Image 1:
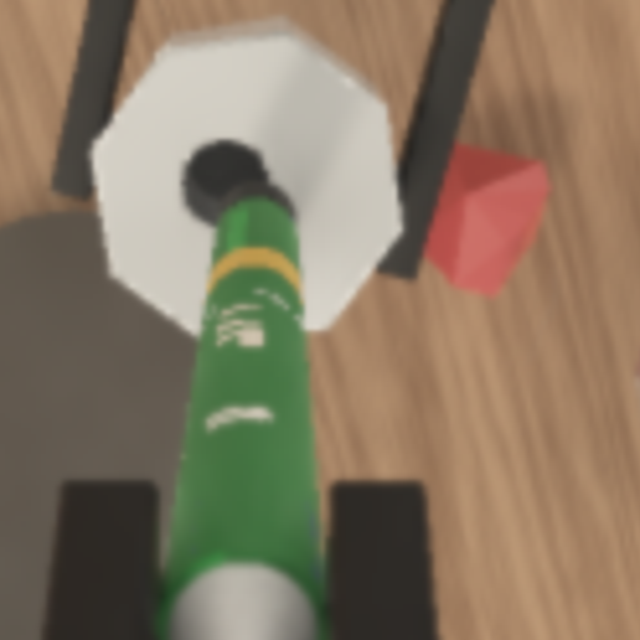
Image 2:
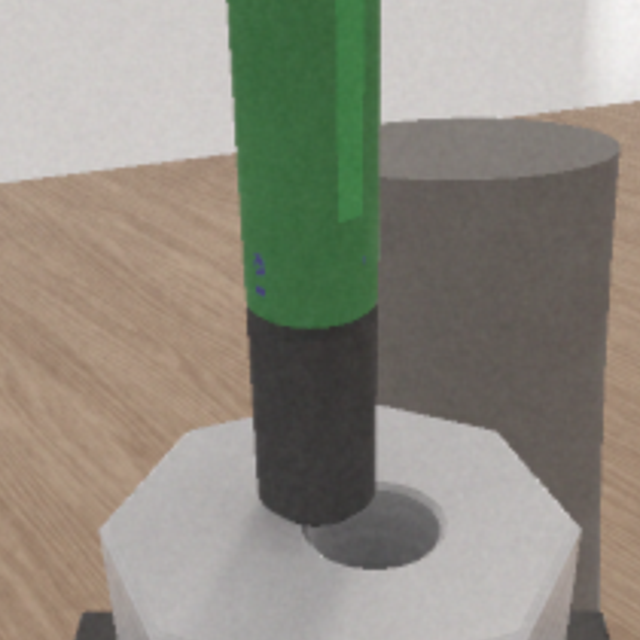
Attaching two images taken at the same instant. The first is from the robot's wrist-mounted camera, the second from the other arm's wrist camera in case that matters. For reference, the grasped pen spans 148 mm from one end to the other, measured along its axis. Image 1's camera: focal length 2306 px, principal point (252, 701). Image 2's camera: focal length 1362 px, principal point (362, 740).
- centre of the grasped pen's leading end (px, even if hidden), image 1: (257, 219)
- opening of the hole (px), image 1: (225, 185)
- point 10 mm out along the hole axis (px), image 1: (223, 198)
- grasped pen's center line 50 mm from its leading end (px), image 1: (254, 307)
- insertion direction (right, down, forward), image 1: [0.01, -0.34, 0.94]
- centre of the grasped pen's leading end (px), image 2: (317, 500)
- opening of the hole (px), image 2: (374, 523)
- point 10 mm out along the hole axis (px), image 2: (375, 390)
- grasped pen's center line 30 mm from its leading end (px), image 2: (304, 19)
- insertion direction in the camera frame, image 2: [0.00, 0.70, 0.72]
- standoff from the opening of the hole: 0.2 mm
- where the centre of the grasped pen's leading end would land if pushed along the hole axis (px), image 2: (317, 501)
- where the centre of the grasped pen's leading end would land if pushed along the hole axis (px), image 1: (257, 218)
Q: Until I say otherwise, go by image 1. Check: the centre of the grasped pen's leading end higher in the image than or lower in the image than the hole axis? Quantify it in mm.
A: lower, 3.3 mm
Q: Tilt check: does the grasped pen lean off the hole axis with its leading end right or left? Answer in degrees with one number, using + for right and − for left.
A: 0
